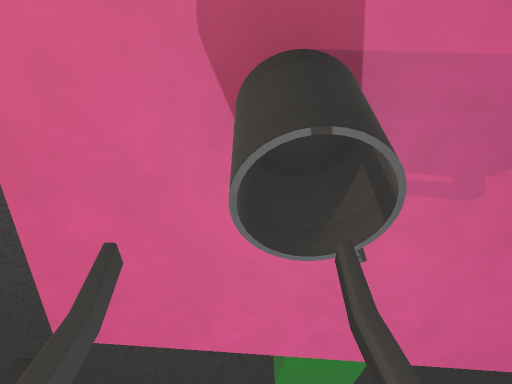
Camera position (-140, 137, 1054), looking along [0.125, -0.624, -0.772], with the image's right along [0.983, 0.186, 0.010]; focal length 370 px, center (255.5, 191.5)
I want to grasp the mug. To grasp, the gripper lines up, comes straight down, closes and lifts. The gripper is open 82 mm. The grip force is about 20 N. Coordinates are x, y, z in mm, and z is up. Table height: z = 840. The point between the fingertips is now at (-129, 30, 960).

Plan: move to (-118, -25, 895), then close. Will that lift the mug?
No.

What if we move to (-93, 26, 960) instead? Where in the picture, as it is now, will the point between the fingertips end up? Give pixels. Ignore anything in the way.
(316, 269)

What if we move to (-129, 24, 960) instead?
(226, 263)

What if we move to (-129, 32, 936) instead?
(231, 207)

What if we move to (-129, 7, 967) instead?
(219, 303)
